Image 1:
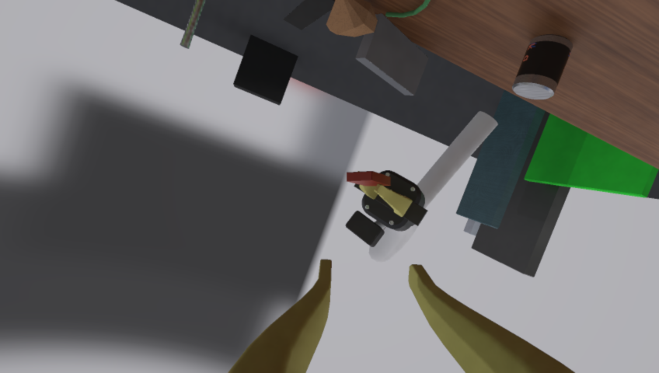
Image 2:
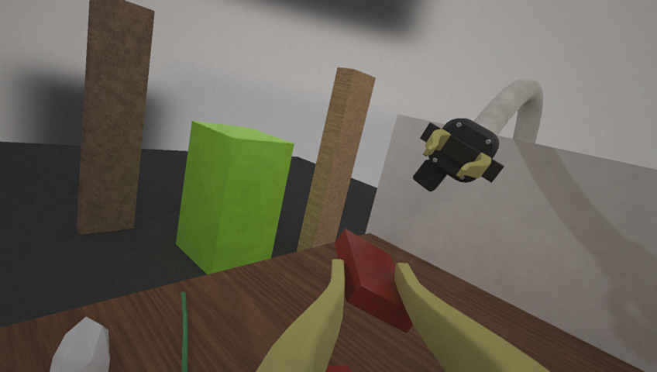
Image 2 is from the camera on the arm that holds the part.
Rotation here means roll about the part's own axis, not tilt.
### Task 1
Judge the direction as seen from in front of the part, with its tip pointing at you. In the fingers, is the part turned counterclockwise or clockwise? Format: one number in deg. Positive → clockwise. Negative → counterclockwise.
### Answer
-31
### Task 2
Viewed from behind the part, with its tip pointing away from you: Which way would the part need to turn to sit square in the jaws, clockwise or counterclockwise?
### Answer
Counterclockwise
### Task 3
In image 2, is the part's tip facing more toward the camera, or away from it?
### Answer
Away
